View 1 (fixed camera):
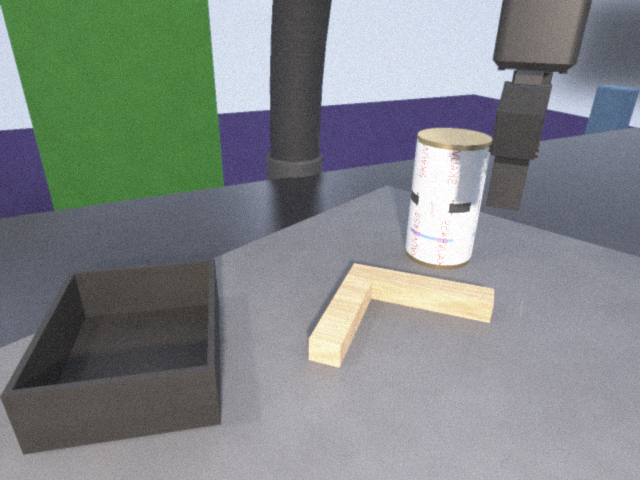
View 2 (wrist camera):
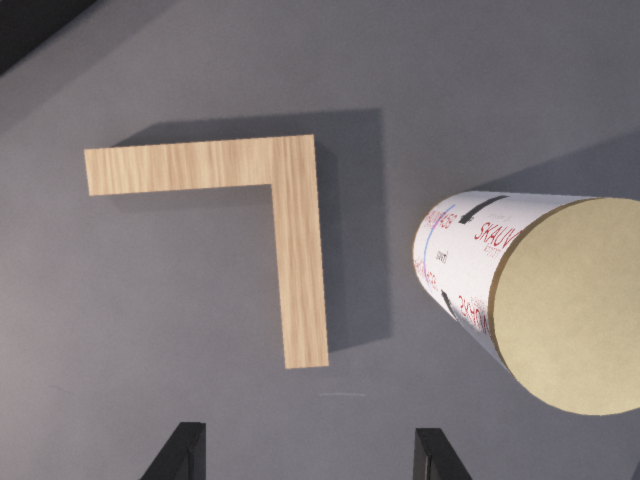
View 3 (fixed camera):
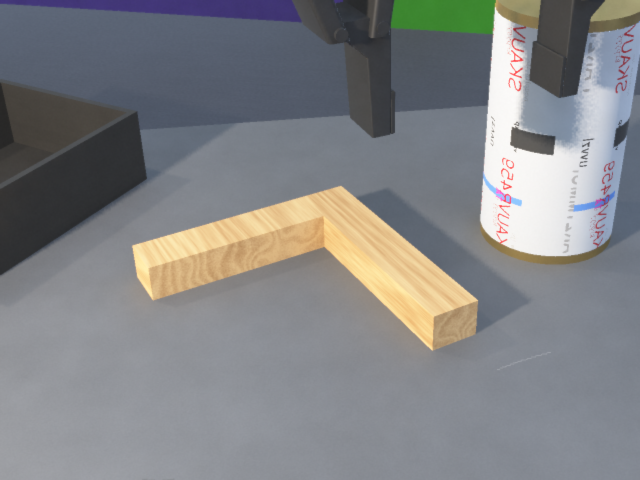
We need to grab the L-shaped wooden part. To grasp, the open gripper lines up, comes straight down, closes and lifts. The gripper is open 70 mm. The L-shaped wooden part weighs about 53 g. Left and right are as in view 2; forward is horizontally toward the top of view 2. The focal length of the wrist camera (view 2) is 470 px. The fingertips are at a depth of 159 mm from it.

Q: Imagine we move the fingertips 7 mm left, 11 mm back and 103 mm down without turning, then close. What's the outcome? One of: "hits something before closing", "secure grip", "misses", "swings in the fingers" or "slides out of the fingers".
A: secure grip

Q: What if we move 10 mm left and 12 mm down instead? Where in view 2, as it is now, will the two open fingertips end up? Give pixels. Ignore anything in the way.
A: (186, 431) and (379, 436)

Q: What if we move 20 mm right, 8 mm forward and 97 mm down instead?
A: (284, 335) and (413, 339)

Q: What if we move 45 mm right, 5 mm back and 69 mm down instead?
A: (333, 379) and (477, 383)
